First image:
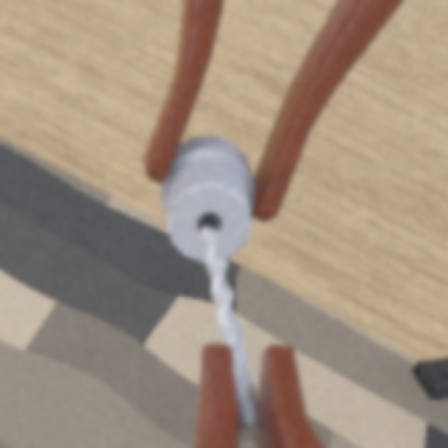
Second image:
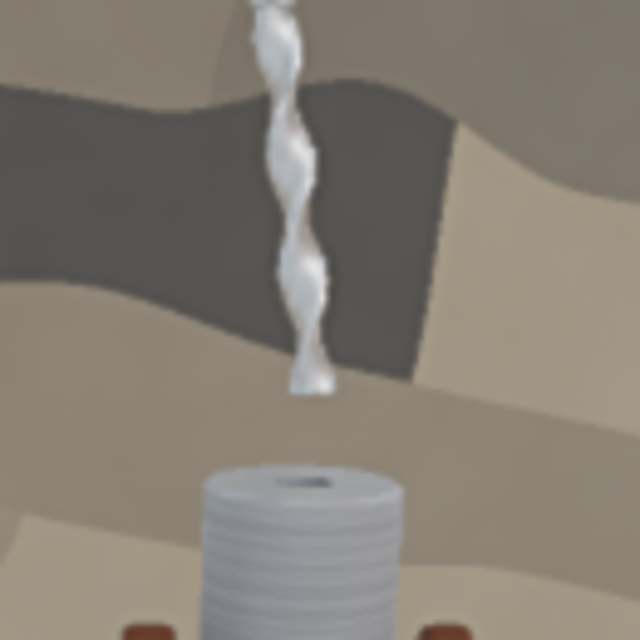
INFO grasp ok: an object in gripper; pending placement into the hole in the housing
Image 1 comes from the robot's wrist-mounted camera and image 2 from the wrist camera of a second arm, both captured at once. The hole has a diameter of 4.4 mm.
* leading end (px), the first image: (211, 233)
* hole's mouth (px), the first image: (209, 224)
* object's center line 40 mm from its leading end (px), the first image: (242, 390)
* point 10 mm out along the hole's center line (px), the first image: (211, 247)
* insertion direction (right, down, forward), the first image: [0.08, -0.28, 0.96]
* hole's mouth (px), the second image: (303, 482)
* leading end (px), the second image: (314, 392)
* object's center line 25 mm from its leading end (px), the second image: (276, 33)
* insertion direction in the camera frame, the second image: [-0.02, 1.00, 0.06]
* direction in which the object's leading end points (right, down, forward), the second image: [0.10, 0.99, -0.04]
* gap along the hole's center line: 6.5 mm
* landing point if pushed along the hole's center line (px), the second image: (310, 484)
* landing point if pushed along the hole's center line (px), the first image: (210, 218)

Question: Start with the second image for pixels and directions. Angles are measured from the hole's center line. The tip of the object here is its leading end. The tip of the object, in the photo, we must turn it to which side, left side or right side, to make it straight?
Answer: left

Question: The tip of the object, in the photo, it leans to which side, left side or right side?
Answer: right

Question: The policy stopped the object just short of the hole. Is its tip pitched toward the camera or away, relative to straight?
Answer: Its tip is pitched toward the camera.

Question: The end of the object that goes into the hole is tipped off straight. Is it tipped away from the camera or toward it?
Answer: toward
